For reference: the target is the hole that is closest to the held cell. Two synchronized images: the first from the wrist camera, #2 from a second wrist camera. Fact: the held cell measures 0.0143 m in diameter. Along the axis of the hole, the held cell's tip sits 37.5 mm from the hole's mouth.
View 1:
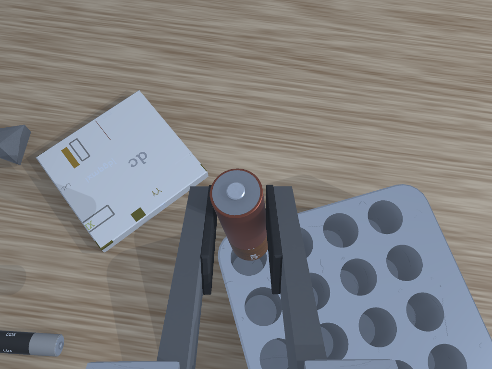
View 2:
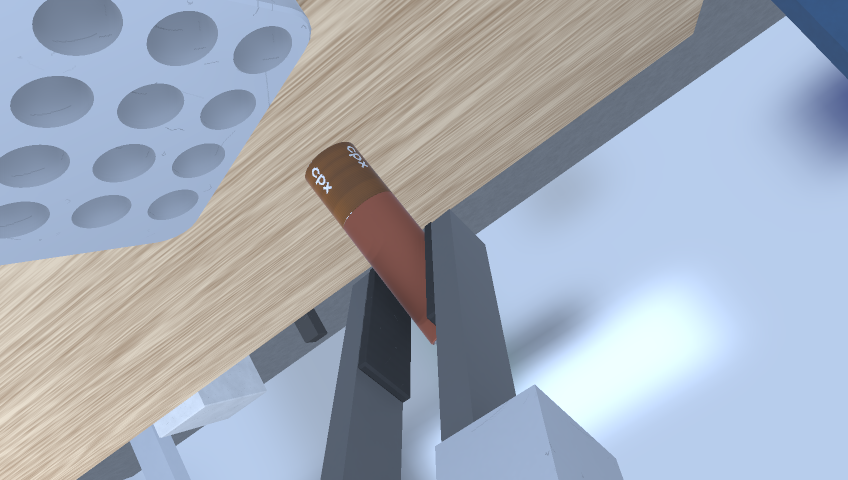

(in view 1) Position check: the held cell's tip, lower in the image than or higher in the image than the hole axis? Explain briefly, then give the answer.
Tip at [250, 241], hole at [248, 257]
Gap along the axis ≈ 37.5 mm
Pushed straight in, it lands at [248, 260]
Its miss has a component of 2.7 px toward the bottom of the picture
Scale that way ≈ 2.21 px/mm
Offset = 2.7 / 2.21 = 1.2 mm
=> lower
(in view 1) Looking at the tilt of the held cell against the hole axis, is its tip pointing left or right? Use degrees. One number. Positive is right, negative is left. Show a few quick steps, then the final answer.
Tip at [250, 241]
50 mm back along its center line: [236, 192]
If it were straight, that would be at [253, 200]
The difference has a component of 17.8 px left
At about 3.77 px/mm, that's 17.8 / 3.77 = 4.7 mm
Its back end leans asin(4.7 / 50) = 5° that way, so its tip points right
=> 5
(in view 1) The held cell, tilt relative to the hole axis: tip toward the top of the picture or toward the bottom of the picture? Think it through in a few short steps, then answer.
Tip at [250, 241]
50 mm back along its center line: [236, 192]
If it were straight, that would be at [253, 200]
The difference has a component of 8.3 px toward the top of the picture
At about 3.58 px/mm, that's 8.3 / 3.58 = 2.3 mm
Its back end leans asin(2.3 / 50) = 3° that way, so its tip points toward the bottom of the picture
=> down
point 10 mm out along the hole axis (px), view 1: [249, 253]
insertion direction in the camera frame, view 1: [-0.01, 0.34, 0.94]
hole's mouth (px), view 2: [263, 50]
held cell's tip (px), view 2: [329, 162]
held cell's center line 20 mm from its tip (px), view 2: [378, 223]
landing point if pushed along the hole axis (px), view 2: [260, 49]
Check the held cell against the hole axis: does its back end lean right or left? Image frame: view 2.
right
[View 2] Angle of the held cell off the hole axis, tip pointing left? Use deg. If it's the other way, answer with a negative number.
6
